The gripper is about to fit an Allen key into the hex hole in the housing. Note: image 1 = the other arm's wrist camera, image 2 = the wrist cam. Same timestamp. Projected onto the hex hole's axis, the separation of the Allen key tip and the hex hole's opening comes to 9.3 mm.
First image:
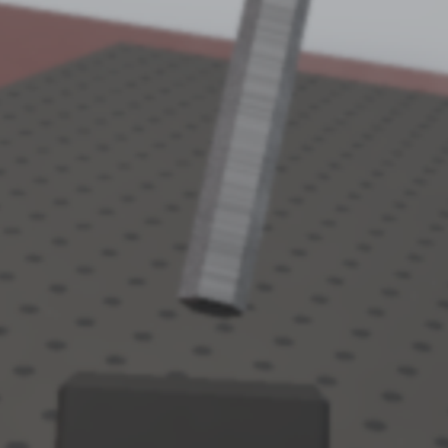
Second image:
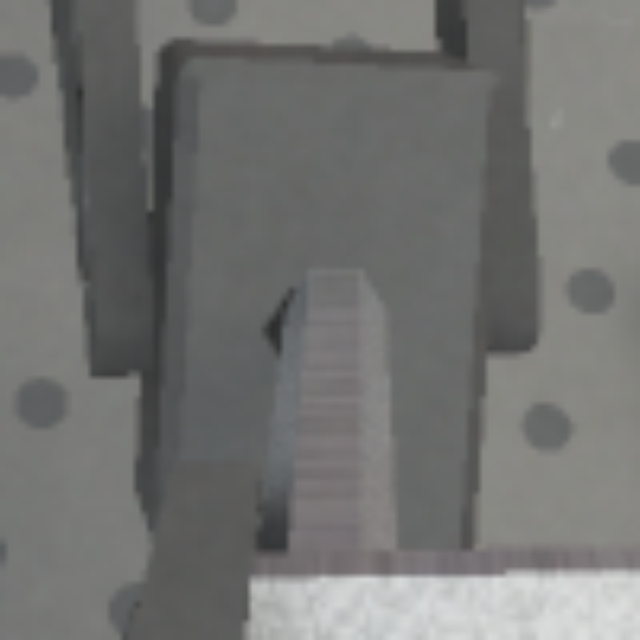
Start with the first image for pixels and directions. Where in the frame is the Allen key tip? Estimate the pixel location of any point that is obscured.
(210, 310)
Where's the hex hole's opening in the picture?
(207, 393)
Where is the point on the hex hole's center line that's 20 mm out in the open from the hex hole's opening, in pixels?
(216, 224)
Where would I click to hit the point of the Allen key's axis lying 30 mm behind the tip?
(262, 69)
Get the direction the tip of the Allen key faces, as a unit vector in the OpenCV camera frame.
[-0.21, 0.96, -0.20]
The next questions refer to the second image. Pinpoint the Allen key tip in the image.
(335, 309)
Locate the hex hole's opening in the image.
(312, 331)
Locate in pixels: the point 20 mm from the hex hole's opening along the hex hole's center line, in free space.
(351, 381)
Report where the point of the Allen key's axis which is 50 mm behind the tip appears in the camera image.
(328, 515)
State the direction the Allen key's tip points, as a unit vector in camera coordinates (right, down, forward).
[-0.06, -0.17, 0.98]
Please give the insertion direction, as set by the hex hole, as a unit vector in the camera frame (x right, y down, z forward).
[-0.22, -0.11, 0.97]
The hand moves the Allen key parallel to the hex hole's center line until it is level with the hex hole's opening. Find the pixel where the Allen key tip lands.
(317, 289)
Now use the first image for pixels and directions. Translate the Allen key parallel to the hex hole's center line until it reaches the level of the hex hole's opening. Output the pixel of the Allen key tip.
(205, 391)
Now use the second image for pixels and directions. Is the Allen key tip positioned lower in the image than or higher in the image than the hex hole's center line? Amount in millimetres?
higher, 3 mm
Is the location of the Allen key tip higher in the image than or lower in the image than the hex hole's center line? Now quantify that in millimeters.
higher, 3 mm
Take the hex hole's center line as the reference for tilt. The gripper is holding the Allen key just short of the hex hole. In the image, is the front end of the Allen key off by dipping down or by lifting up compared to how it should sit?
up
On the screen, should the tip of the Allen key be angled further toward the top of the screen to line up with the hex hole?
No
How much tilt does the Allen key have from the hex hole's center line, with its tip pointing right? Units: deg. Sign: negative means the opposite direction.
9
